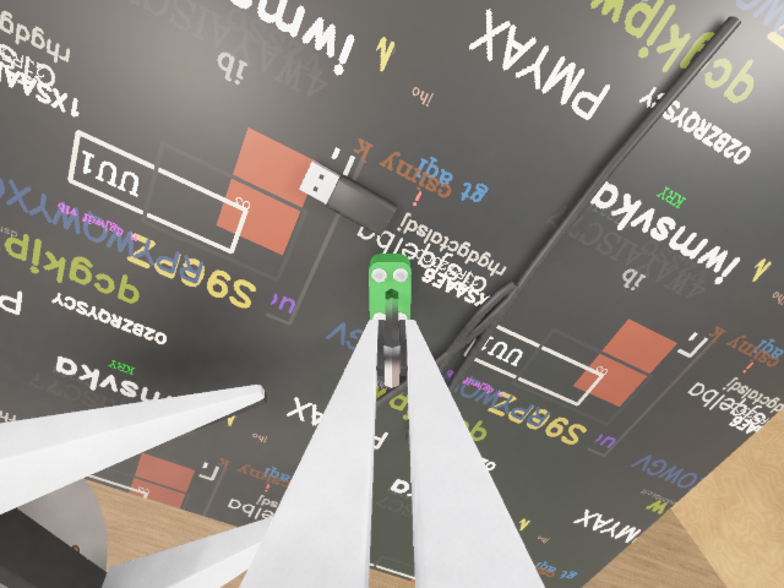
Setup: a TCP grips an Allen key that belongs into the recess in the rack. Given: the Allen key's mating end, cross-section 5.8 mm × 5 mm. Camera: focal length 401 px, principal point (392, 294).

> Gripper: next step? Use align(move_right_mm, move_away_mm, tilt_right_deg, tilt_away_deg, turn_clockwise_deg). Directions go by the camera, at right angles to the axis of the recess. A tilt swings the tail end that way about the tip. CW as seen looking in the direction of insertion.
align(0.0, 0.1, 0, 0, 0)
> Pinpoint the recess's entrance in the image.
(391, 295)
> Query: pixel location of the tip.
(391, 303)
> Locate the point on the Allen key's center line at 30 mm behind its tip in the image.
(392, 342)
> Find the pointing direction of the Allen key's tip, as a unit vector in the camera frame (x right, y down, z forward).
[0.00, -0.41, 0.91]
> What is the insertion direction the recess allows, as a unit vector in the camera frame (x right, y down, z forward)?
[0.00, -0.41, 0.91]
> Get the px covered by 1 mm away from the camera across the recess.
2.1
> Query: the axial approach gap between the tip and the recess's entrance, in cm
0.85 cm
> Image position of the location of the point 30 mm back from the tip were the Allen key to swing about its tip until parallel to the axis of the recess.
(391, 341)
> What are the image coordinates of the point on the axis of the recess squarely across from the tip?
(391, 303)
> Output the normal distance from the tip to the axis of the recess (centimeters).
0.01 cm
